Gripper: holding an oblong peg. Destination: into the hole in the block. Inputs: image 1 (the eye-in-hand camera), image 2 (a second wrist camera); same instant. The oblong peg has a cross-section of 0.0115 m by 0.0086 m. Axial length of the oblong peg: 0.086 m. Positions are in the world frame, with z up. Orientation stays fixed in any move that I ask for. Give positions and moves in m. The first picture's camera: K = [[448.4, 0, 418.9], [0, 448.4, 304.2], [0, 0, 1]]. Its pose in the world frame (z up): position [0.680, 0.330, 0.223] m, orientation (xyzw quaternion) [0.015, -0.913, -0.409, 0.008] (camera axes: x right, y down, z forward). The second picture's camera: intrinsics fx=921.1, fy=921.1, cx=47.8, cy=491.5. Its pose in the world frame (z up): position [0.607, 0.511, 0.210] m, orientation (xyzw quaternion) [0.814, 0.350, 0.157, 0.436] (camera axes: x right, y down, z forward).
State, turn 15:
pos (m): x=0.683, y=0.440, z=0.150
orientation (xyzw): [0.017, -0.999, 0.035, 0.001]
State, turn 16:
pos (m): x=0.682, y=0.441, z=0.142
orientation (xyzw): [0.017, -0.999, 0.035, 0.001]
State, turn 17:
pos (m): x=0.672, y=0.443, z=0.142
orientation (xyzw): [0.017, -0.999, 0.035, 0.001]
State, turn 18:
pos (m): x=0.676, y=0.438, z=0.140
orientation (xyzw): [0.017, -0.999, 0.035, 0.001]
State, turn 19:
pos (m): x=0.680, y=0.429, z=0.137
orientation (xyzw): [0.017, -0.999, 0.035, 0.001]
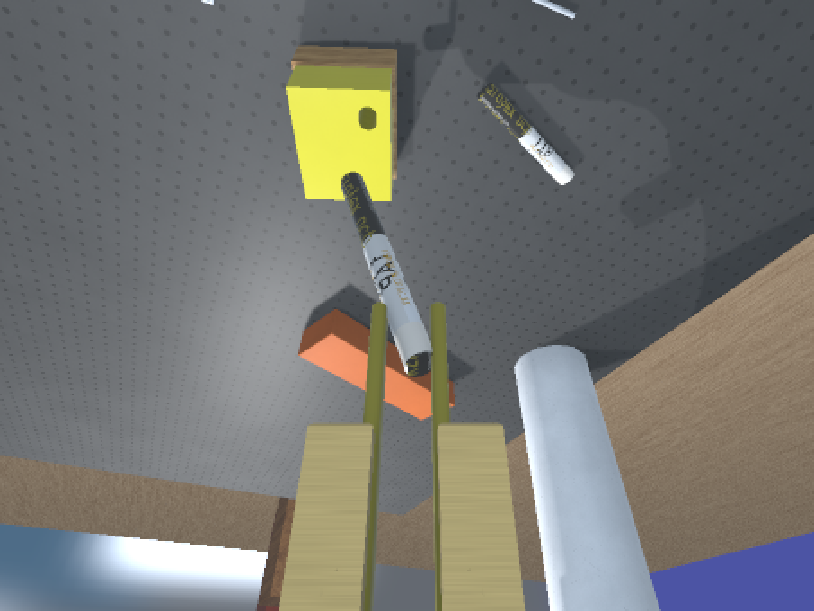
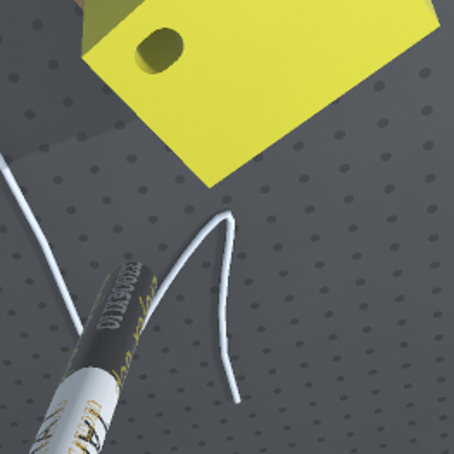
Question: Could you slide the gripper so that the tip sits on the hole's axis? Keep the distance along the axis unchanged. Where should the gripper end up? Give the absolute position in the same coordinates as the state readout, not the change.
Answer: x=0.680, y=0.438, z=0.137
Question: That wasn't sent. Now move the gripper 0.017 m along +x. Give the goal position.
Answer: x=0.697, y=0.429, z=0.137
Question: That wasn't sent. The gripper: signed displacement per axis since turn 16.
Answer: x=-0.002, y=-0.012, z=-0.005
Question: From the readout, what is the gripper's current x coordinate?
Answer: 0.680
